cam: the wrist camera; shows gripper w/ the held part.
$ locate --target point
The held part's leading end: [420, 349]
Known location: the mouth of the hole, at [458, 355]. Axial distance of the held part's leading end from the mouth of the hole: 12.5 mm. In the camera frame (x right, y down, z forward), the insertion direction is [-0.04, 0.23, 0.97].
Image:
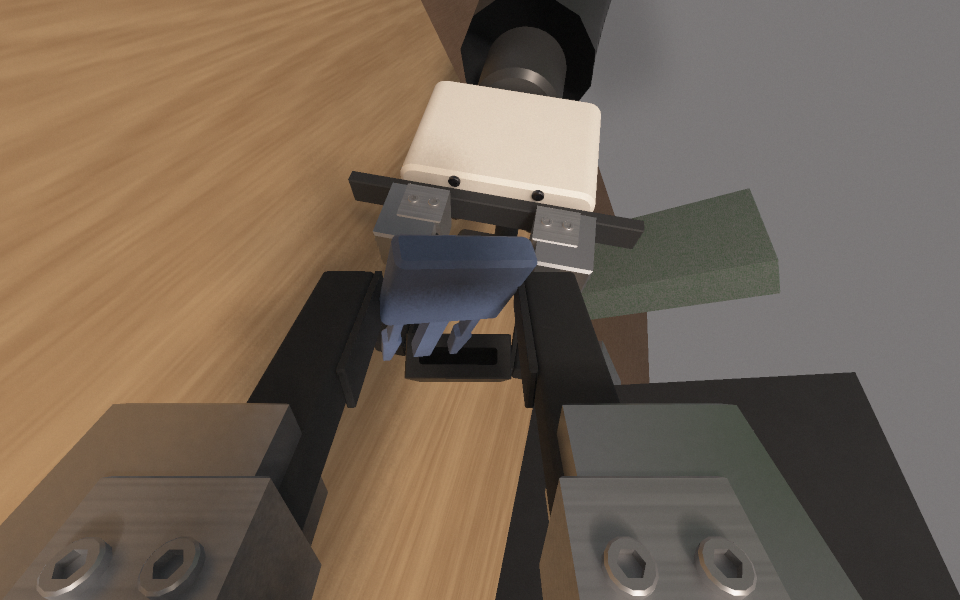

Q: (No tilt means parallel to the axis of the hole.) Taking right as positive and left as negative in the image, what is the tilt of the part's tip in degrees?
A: -16°
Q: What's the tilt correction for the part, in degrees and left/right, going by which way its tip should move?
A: 16° right
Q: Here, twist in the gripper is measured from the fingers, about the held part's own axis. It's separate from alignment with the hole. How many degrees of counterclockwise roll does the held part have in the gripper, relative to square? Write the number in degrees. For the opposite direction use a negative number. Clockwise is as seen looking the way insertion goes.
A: 13
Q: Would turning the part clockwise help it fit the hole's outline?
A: Yes.
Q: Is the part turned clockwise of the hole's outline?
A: No.
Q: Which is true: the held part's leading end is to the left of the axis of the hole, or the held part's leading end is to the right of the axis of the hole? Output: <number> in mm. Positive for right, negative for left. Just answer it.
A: -10
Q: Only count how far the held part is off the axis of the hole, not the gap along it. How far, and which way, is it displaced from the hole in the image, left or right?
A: 10 mm left
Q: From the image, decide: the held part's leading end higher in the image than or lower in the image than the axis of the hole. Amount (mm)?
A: 0 mm
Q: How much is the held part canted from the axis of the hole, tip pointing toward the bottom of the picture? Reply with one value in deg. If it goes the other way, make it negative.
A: 16
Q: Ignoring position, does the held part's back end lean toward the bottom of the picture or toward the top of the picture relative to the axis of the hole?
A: up
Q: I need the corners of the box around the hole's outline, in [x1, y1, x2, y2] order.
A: [418, 346, 497, 364]
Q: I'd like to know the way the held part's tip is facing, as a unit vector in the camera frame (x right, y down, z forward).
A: [-0.31, 0.49, 0.81]
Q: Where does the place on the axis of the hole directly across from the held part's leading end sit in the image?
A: [457, 351]
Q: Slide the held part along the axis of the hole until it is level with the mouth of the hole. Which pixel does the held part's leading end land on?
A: [424, 354]
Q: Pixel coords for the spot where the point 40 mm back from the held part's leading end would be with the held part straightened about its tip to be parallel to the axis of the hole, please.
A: [394, 326]
